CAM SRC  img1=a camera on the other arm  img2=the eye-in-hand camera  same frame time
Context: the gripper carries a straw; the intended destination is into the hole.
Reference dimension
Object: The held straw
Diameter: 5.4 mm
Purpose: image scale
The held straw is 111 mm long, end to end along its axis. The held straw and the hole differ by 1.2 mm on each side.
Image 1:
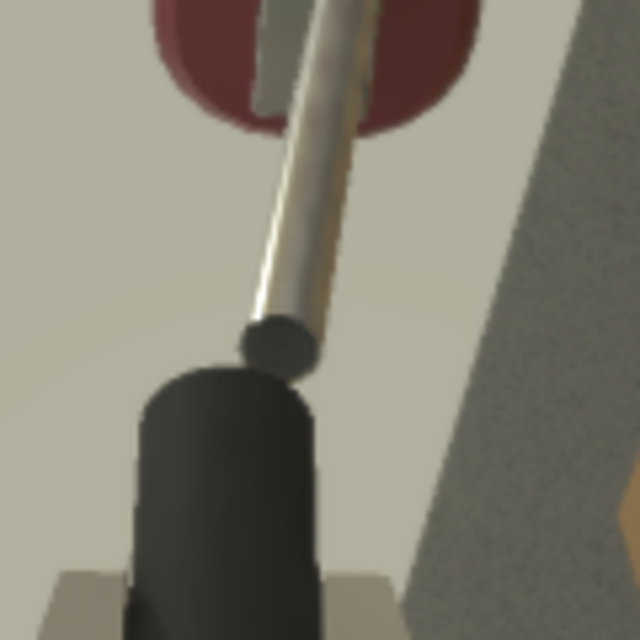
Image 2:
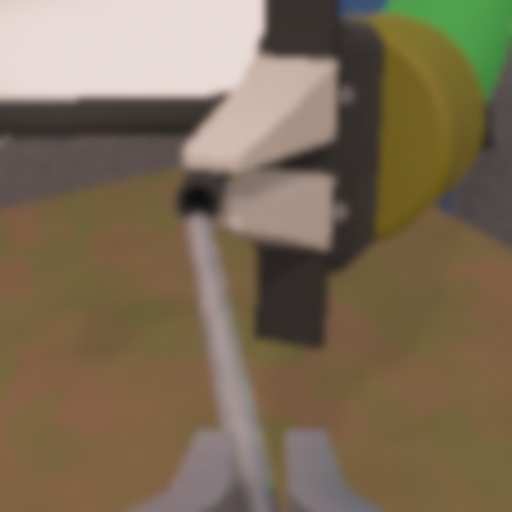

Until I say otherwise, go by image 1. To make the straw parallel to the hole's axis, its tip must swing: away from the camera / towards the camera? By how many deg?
Away, 9°

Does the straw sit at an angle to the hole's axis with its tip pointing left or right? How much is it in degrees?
Left, 6°

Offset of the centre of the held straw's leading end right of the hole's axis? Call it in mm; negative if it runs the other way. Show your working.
Tip at (280, 349), hole at (227, 429)
Gap along the axis ≈ 8.1 mm
Pushed straight in, it lands at (281, 438)
Its miss has a component of 54.3 px right
Scale that way ≈ 16.42 px/mm
Offset = 54.3 / 16.42 = 3.3 mm
Answer: +3.3
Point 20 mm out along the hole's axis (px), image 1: (230, 225)
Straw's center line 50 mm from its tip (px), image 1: (339, 38)
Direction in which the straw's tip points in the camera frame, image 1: [-0.09, 0.71, -0.70]
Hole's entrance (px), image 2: (198, 202)
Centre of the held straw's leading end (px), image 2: (198, 226)
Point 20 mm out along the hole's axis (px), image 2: (190, 224)
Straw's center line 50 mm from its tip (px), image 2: (220, 330)
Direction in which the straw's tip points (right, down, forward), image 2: [-0.09, -0.39, 0.92]
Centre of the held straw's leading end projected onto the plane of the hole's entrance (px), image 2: (201, 217)

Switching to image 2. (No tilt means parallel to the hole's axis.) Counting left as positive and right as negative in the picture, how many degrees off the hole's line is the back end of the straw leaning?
-9°

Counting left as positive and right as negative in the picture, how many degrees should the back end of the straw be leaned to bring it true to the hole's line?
9°
